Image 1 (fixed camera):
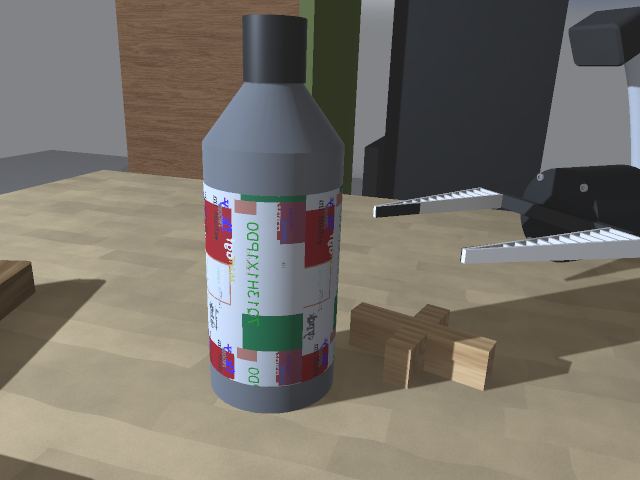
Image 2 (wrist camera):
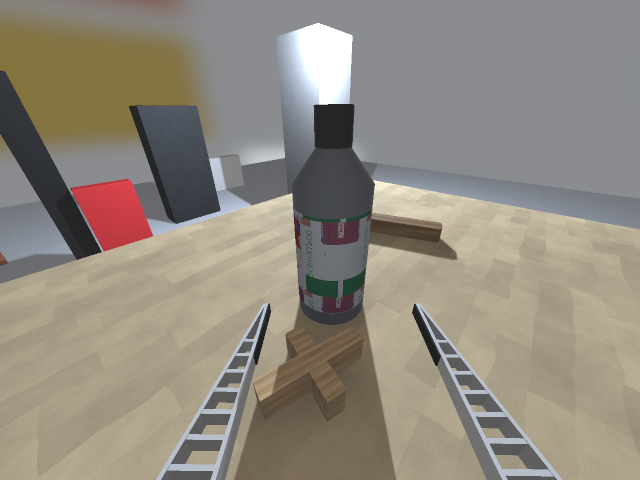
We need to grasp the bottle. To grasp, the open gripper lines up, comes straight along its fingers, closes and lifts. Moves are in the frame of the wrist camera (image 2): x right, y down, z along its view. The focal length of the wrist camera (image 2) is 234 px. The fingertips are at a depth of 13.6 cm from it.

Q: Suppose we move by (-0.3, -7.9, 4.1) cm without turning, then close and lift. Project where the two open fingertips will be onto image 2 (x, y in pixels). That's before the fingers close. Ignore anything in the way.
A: (277, 188) and (387, 187)

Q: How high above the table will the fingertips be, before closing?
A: 12.2 cm

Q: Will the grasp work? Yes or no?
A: Yes
